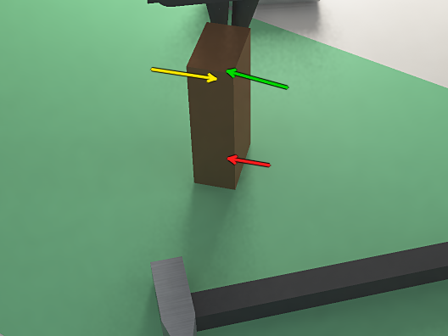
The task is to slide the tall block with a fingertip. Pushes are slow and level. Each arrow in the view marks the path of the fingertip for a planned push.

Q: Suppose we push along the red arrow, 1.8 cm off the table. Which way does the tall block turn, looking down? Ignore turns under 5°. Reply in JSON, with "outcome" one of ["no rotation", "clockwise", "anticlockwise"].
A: {"outcome": "clockwise"}
